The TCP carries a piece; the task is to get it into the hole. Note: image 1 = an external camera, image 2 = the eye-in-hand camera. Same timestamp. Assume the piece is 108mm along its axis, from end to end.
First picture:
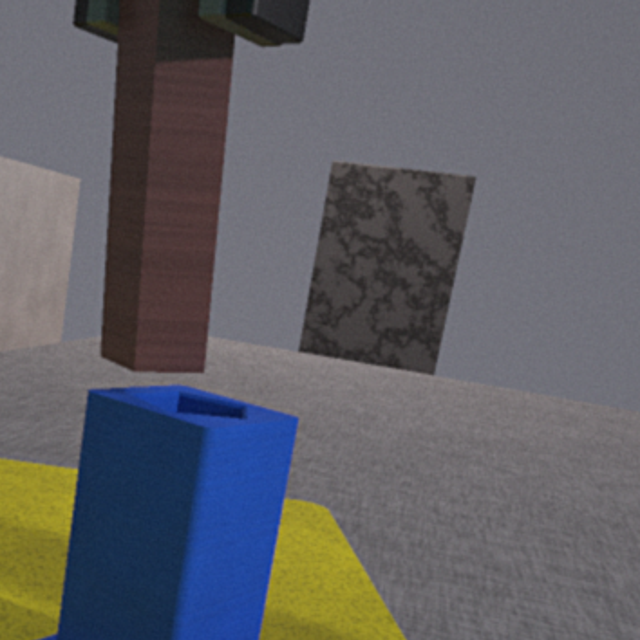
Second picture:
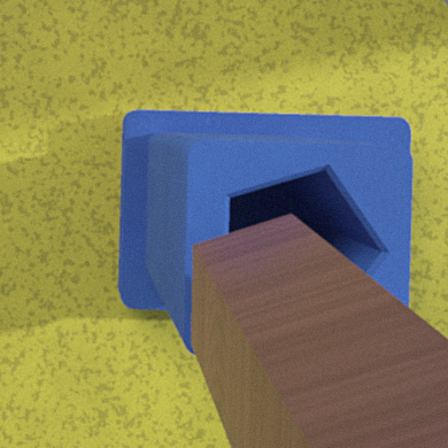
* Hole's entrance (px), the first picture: (194,403)
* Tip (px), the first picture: (157,361)
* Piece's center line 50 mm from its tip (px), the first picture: (172,166)
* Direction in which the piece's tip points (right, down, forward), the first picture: [-0.07, 0.95, 0.29]
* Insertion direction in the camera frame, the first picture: [-0.14, 0.97, 0.21]
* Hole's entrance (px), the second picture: (298,250)
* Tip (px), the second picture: (262,294)
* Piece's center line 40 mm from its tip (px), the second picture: (339,399)
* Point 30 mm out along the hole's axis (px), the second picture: (356,284)
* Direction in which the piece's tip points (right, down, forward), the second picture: [0.00, -0.10, 0.99]
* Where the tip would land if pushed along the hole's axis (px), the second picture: (249,283)
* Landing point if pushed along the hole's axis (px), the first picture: (152,397)
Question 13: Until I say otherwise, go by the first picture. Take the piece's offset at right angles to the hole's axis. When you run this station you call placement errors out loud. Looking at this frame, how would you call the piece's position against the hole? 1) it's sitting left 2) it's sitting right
1
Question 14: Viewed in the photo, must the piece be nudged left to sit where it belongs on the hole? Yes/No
No
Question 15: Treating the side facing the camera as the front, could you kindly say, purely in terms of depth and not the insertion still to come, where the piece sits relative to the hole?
Behind it
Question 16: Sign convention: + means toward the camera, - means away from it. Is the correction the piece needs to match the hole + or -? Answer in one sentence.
The correction is +.
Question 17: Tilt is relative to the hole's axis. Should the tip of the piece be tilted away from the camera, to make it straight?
No
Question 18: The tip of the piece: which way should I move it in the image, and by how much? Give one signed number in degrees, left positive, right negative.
4°
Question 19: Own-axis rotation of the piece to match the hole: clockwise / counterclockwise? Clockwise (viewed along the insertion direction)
Clockwise
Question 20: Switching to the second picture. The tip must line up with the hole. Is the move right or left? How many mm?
Right, 9 mm
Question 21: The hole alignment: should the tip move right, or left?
Right
